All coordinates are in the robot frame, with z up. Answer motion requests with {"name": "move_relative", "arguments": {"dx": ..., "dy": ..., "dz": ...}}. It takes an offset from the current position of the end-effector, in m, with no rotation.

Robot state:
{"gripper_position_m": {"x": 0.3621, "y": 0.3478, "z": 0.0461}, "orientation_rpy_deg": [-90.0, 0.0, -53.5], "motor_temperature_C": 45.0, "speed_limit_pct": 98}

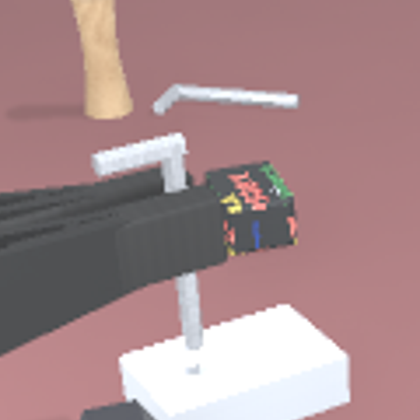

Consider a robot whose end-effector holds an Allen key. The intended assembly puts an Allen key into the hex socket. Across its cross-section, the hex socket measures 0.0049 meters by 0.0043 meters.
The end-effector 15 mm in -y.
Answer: {"name": "move_relative", "arguments": {"dx": 0.0000, "dy": -0.0150, "dz": 0.0000}}
